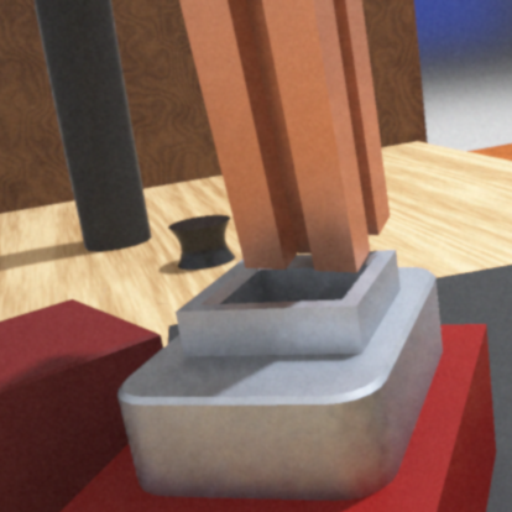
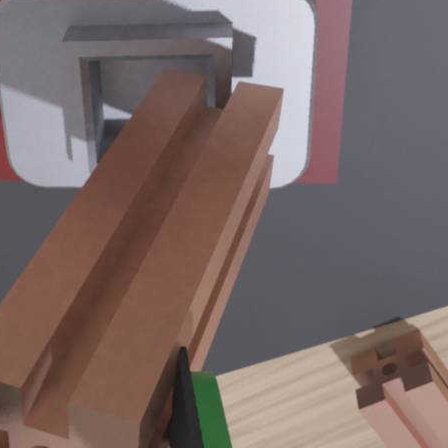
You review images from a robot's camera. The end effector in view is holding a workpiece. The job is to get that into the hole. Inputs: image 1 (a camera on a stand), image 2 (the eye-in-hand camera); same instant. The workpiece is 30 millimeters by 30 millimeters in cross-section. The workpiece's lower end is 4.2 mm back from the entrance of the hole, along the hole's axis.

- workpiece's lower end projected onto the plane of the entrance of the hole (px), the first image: (322, 256)
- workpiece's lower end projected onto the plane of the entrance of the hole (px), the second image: (218, 123)
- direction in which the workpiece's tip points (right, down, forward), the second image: [0.37, -0.54, 0.75]
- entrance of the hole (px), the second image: (148, 117)
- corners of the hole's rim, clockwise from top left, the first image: (211, 301), (257, 262), (368, 257), (336, 297)
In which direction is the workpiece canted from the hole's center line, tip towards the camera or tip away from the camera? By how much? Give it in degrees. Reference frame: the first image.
away, 13 degrees
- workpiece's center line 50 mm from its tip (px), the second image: (159, 243)
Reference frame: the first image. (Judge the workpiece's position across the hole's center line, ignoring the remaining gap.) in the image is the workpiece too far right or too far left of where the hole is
too far right
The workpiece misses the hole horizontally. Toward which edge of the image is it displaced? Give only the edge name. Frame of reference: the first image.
right
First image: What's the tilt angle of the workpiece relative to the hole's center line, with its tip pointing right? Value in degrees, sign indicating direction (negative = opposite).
2
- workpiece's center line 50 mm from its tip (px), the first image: (284, 50)
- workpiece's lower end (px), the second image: (217, 131)
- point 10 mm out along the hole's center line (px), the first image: (287, 239)
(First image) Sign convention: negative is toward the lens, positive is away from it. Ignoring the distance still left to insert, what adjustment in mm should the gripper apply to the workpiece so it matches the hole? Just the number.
-16.2
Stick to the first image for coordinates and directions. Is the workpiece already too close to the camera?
No
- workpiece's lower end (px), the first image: (320, 241)
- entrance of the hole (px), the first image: (293, 278)
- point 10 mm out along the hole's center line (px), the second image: (145, 134)
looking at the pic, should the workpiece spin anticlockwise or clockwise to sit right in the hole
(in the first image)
anticlockwise
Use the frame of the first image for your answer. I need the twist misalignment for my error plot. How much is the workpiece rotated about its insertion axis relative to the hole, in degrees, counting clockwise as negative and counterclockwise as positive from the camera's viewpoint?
-5°
